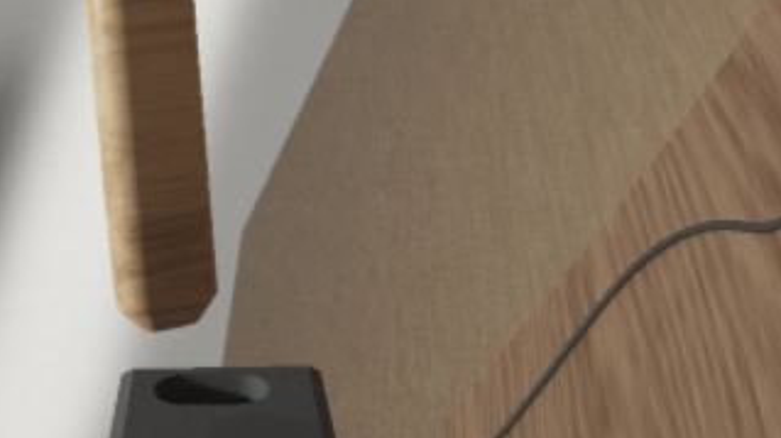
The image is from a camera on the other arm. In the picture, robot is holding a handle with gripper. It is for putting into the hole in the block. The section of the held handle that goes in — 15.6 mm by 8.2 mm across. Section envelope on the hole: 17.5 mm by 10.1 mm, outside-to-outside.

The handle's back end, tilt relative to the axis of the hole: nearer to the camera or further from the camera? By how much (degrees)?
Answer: Further, 3 degrees
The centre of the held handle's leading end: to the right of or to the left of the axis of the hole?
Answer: Left
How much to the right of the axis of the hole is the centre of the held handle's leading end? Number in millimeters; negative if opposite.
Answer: -5.9
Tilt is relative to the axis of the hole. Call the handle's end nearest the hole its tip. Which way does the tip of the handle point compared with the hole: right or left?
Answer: Right
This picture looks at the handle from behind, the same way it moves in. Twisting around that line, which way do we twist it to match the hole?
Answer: Clockwise.
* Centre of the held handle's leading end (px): (169, 323)
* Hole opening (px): (210, 388)
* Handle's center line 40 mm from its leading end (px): (145, 53)
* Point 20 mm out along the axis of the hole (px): (208, 267)
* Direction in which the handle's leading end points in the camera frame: [0.07, 0.99, 0.11]
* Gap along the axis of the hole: 11.0 mm
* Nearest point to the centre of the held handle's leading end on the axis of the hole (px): (209, 323)
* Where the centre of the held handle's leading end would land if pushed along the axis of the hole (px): (171, 388)
